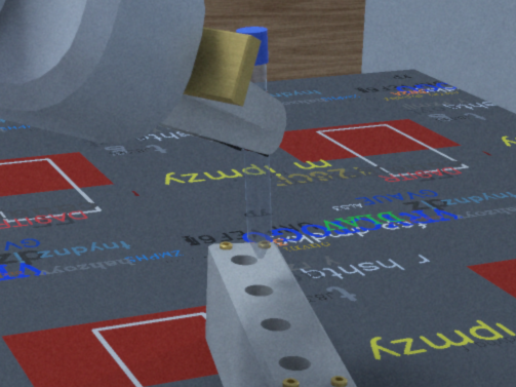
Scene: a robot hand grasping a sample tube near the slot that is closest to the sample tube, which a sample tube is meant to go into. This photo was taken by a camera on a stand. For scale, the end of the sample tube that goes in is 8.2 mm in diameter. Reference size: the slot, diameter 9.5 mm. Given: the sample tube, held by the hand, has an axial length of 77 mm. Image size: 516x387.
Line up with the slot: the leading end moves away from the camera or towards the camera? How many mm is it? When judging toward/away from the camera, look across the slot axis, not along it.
Towards, 4 mm
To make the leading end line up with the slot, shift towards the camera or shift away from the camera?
Towards
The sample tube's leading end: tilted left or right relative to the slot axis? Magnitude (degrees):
Right, 4°
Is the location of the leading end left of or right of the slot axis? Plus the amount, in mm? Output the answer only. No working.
0 mm
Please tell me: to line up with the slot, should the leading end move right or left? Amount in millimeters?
0 mm
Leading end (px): [260, 257]
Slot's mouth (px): [259, 290]
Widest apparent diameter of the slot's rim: 29 px
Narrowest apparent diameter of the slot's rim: 11 px
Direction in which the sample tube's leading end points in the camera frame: [0.05, 0.97, 0.24]
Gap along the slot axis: 10 mm
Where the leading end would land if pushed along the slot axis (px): [259, 285]
